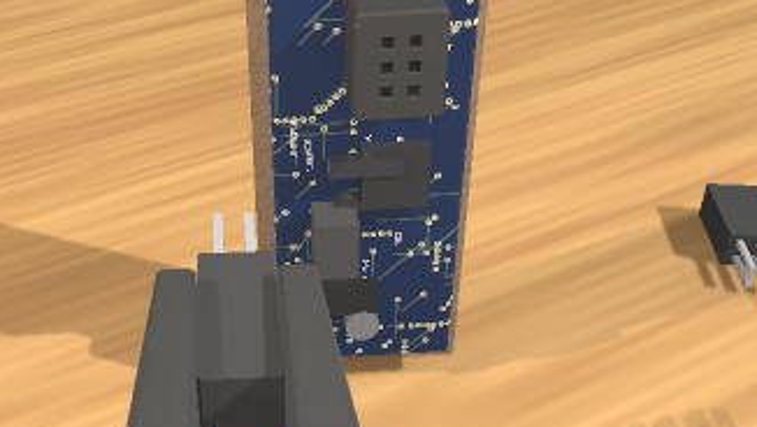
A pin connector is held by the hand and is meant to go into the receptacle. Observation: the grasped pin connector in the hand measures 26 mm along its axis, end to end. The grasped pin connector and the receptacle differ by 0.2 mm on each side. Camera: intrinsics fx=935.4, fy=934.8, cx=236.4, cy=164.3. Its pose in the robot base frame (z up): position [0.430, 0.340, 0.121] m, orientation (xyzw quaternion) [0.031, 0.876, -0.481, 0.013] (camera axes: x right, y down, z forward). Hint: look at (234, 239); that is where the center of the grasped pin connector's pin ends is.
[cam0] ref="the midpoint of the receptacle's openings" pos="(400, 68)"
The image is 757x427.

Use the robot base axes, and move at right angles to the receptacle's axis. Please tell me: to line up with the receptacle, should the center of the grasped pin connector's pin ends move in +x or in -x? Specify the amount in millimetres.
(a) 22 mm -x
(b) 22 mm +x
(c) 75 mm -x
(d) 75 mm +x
a

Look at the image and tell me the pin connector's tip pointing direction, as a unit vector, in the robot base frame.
[-0.01, -1.00, 0.05]

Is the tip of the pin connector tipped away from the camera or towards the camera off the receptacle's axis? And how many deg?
towards, 3°

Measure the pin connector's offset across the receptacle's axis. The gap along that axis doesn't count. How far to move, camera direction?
8 mm toward the camera.

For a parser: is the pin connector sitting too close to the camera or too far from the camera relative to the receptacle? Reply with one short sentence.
It is too far from the camera.

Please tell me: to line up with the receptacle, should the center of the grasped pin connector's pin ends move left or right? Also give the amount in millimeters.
right, 24 mm

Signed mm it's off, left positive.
24 mm

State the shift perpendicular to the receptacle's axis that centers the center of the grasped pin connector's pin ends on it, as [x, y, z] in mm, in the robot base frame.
[-22.2, 0.4, 11.4]

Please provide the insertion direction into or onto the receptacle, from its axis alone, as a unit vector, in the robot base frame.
[-0.02, -1.00, 0.00]
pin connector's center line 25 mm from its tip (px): (241, 408)
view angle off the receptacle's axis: 29°
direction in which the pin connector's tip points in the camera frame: [-0.03, -0.58, 0.82]
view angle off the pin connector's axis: 40°
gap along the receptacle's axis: 19 mm
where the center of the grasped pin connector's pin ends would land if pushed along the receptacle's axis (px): (231, 154)
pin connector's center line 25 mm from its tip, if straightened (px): (239, 400)
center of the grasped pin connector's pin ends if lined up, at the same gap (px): (430, 145)
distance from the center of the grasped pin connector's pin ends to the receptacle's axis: 25 mm
